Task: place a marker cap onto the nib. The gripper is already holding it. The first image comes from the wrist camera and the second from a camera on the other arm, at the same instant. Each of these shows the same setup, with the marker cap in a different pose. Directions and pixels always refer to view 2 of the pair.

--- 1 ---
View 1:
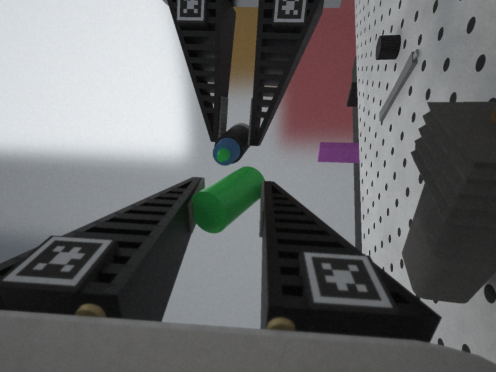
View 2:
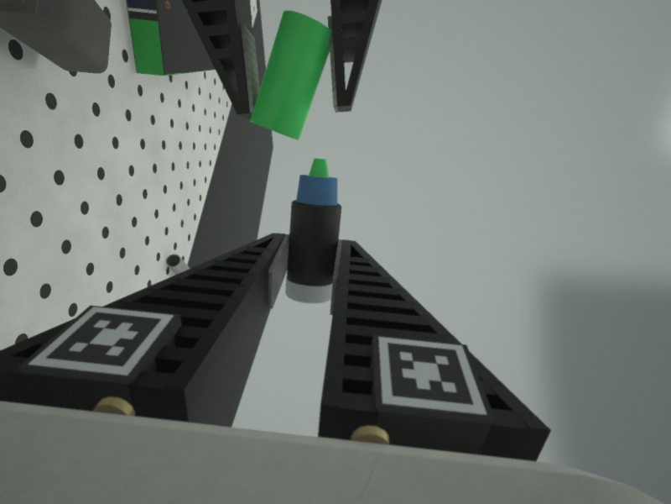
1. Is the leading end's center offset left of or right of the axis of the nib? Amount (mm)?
16.0 mm left
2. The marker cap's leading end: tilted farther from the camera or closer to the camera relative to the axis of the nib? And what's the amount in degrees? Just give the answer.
4° farther
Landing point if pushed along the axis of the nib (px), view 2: (273, 154)

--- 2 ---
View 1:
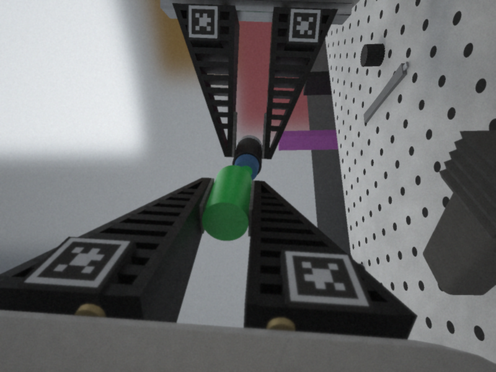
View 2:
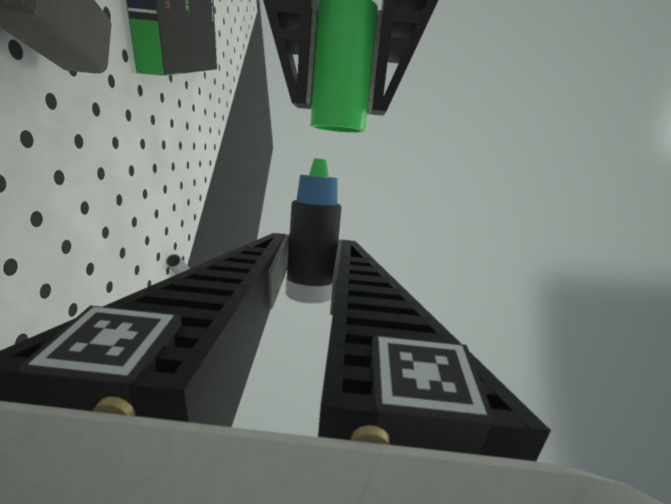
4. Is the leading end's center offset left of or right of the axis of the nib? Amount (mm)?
4.9 mm right
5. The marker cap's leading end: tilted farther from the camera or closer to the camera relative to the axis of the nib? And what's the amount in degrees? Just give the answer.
1° closer
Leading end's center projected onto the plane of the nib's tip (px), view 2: (335, 160)

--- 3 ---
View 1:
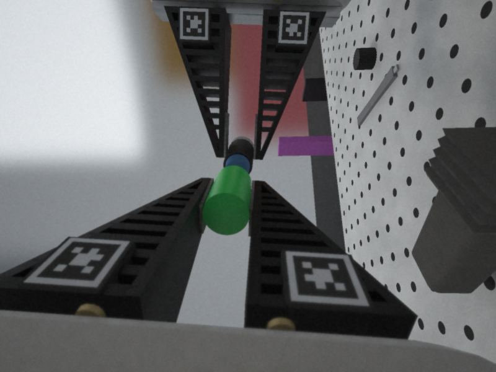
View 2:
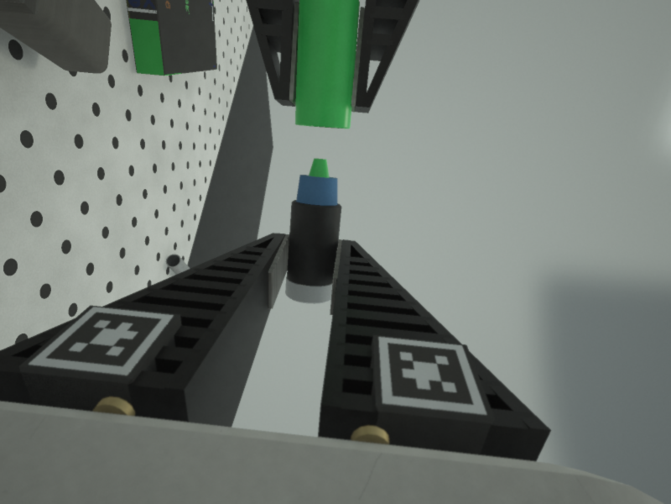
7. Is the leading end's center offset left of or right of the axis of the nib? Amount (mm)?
0.0 mm
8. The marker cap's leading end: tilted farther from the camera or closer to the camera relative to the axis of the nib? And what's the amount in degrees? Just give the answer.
4° farther
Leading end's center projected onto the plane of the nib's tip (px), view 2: (320, 158)
